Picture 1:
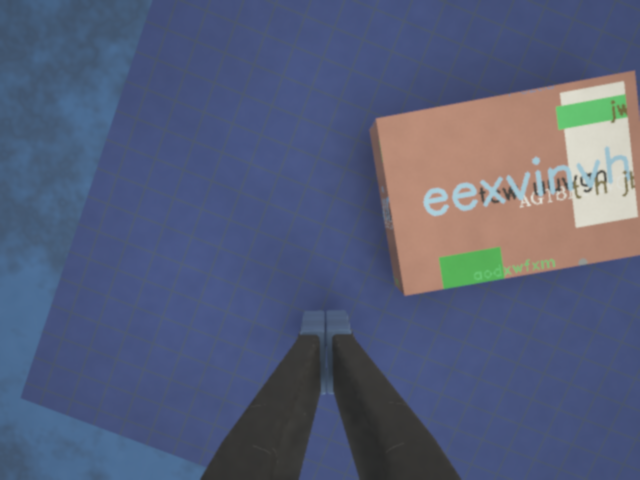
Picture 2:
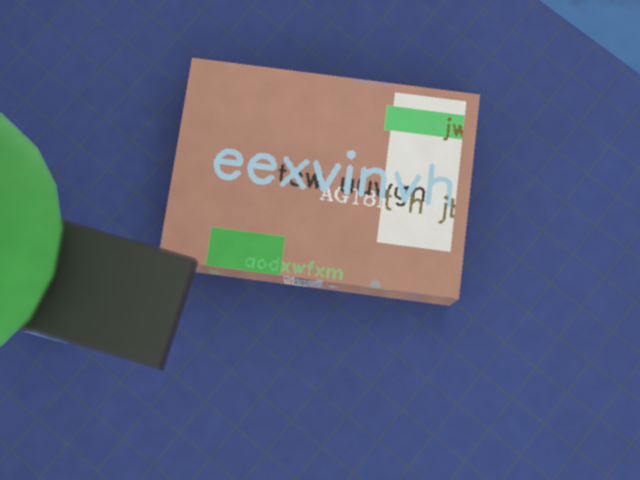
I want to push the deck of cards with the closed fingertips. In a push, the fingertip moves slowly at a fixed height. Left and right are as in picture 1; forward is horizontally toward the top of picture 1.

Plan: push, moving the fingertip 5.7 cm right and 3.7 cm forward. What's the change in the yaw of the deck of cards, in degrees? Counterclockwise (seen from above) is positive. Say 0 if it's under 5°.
12

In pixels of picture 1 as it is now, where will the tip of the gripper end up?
(468, 249)

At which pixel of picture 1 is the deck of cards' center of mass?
(503, 187)

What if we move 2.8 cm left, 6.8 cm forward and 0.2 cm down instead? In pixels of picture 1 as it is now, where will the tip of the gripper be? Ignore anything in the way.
(255, 170)

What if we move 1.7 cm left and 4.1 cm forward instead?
(284, 238)

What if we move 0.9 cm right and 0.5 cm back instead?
(348, 349)
